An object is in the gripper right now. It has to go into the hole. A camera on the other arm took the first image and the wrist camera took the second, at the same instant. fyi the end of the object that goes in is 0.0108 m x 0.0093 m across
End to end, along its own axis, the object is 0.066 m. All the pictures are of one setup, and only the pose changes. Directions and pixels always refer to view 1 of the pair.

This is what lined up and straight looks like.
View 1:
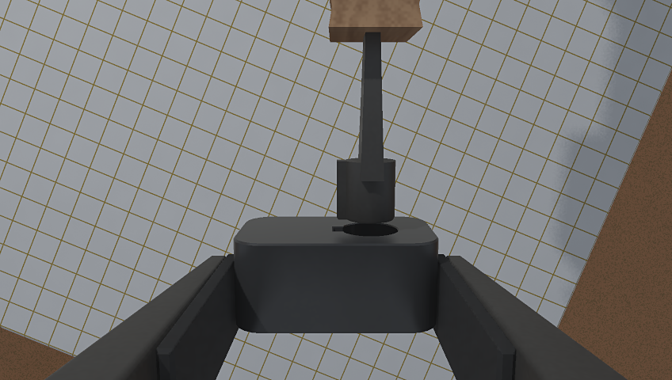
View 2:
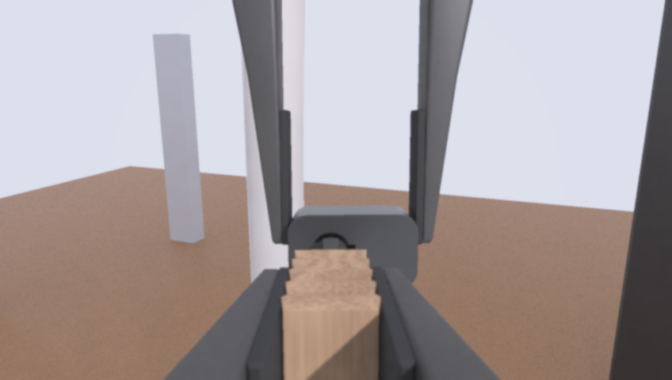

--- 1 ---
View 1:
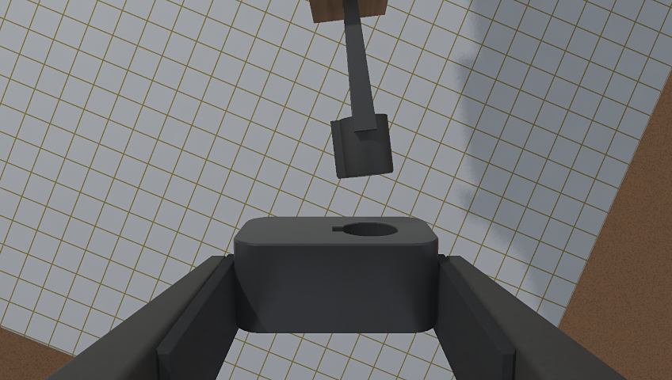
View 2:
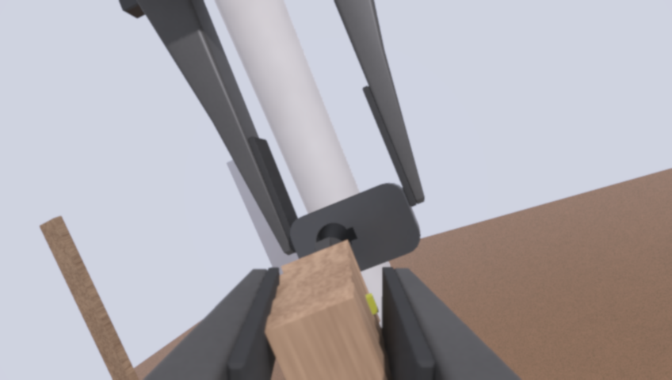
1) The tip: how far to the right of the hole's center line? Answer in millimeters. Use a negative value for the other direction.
-0.1
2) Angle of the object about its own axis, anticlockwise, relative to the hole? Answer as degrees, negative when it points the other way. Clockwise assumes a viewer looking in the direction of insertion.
-1
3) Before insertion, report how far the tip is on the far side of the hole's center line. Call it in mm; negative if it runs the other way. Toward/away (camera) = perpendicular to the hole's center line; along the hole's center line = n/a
2.3
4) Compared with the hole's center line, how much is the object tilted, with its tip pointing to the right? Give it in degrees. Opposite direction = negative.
7
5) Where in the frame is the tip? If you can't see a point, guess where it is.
(369, 175)

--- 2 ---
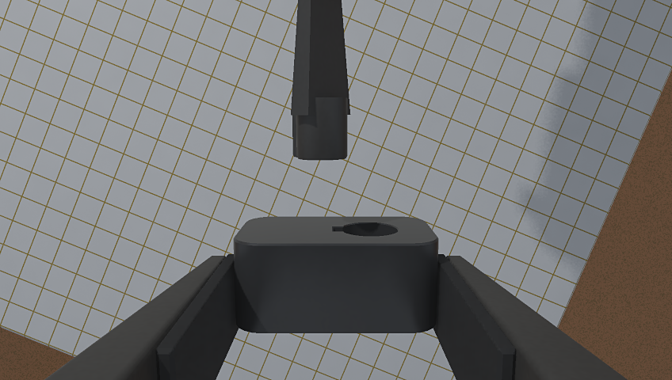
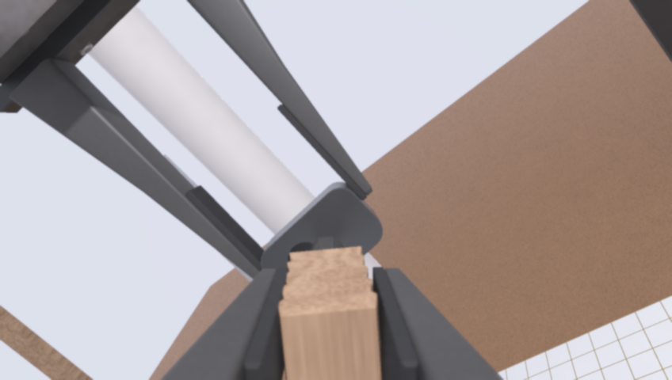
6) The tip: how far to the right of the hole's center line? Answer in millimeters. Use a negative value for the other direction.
-8.8
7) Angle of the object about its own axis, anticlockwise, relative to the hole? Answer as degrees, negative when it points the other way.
-38
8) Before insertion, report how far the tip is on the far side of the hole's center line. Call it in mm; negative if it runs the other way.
0.1
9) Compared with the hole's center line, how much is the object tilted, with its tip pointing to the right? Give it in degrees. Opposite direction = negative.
0
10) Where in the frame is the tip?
(322, 158)

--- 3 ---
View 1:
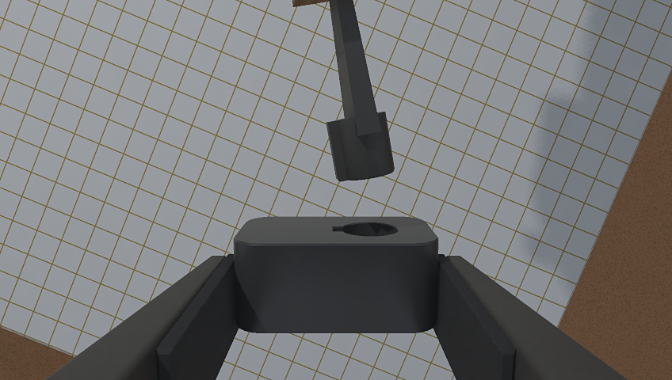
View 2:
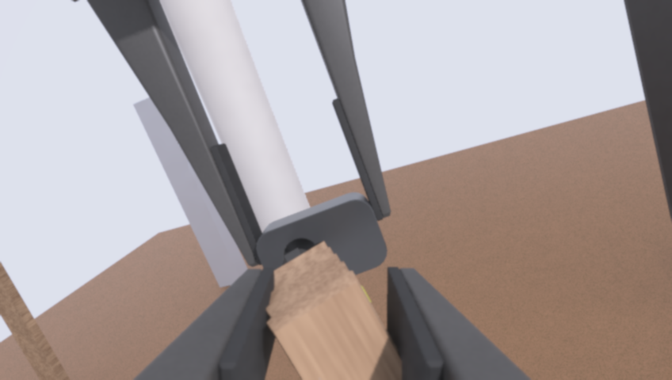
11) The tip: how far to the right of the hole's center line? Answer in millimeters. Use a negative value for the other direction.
0.0
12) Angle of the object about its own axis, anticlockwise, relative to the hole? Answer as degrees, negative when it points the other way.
8
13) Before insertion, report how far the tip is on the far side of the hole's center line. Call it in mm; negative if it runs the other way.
-0.1
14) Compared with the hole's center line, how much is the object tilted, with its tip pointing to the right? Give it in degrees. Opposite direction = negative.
10
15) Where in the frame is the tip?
(369, 174)

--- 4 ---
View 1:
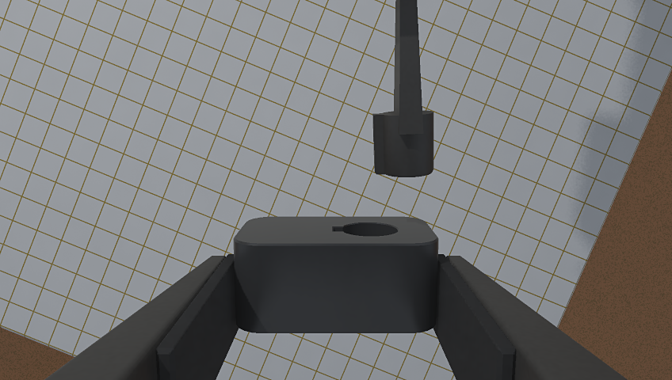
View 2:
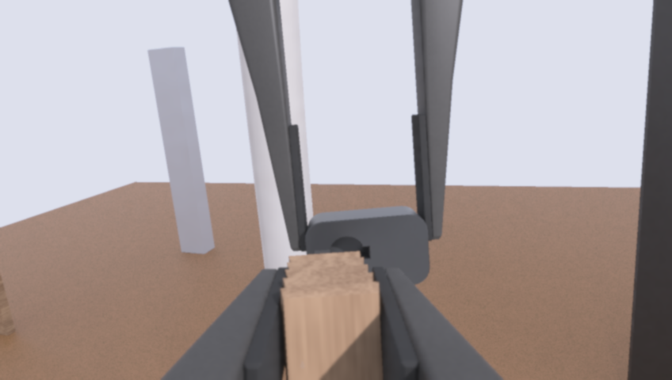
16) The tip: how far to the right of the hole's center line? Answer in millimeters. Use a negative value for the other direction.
7.0
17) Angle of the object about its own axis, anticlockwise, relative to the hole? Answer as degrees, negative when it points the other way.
-2
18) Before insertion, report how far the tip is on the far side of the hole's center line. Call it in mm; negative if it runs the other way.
1.0
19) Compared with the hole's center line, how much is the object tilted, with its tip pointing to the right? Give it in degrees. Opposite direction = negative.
2
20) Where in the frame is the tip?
(408, 172)
